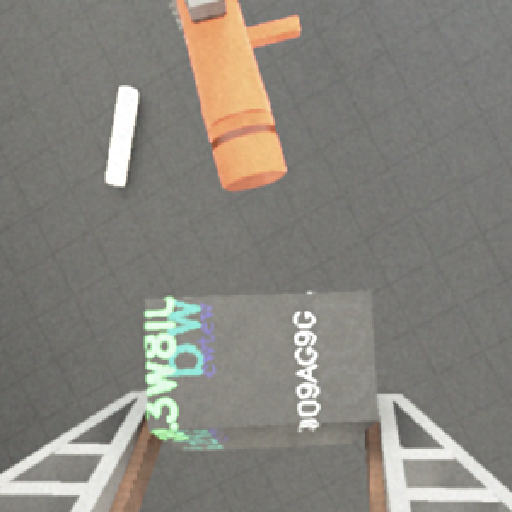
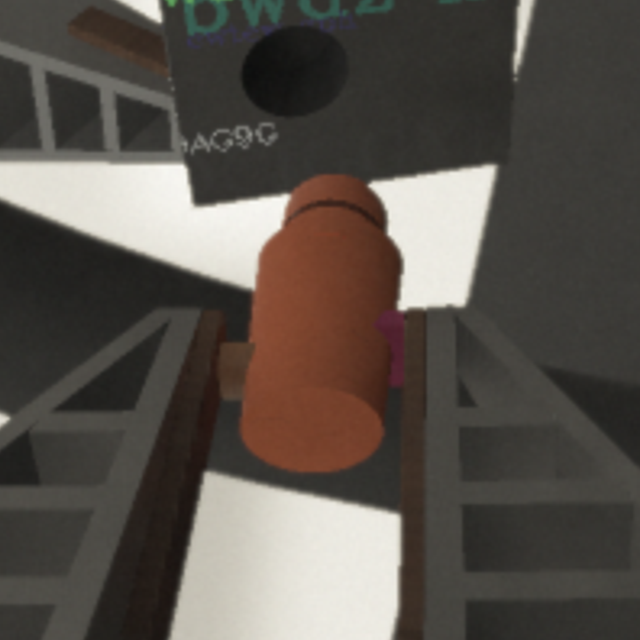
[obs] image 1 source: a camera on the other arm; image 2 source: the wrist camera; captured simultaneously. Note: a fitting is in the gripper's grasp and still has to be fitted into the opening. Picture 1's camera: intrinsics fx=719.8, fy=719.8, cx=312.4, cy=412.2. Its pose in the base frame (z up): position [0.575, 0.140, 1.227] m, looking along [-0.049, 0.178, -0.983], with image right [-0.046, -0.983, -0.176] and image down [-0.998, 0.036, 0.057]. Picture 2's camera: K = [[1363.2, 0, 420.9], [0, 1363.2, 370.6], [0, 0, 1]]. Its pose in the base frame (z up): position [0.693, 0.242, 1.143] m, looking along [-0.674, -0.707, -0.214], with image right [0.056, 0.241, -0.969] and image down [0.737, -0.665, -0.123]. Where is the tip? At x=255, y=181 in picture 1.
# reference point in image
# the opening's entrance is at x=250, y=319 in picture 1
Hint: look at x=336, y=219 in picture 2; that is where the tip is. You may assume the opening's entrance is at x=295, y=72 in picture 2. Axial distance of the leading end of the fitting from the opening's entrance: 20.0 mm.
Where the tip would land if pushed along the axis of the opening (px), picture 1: x=261, y=319
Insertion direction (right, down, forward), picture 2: [-0.23, -0.72, 0.65]

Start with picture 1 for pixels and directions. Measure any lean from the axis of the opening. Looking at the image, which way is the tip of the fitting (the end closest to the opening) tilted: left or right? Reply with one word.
right

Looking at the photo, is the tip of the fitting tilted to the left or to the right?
To the right.
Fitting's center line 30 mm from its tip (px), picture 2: x=312, y=427
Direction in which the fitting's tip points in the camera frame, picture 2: [0.00, -0.57, 0.82]
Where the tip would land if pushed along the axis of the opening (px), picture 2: x=297, y=85
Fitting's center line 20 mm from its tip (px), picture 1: x=216, y=36
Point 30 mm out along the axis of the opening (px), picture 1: x=242, y=114
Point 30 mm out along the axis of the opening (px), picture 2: x=356, y=285

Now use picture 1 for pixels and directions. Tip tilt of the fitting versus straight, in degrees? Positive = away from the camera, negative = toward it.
+13°

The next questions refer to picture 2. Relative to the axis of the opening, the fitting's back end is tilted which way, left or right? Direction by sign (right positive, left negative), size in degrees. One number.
-11

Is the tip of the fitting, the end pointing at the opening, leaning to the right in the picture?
Yes
